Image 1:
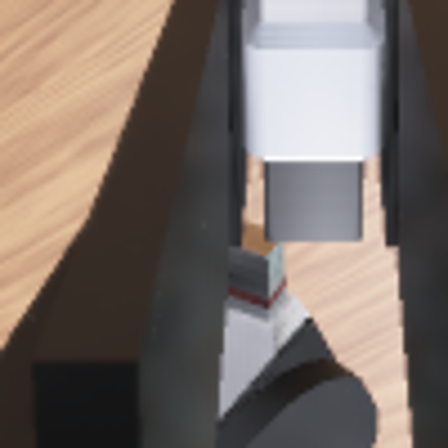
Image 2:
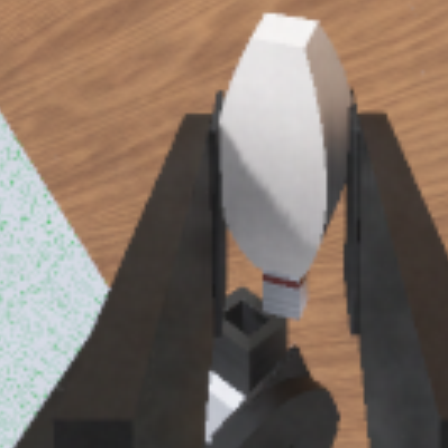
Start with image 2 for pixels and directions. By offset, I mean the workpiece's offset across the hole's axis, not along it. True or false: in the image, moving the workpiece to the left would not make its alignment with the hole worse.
True
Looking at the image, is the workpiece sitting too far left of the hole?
No
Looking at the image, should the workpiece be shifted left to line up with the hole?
Yes
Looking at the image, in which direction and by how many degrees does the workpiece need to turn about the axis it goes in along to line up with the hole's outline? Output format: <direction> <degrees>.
clockwise 26
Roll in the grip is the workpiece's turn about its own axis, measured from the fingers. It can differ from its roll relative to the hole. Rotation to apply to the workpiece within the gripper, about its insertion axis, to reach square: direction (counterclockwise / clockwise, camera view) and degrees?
counterclockwise, 18°
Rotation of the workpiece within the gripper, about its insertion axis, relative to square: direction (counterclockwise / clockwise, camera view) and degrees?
clockwise, 18°
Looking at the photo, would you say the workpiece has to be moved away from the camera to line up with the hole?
Yes
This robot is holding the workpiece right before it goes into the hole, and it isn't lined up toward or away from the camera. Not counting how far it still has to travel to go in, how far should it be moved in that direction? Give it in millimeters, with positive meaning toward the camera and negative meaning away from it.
-3 mm
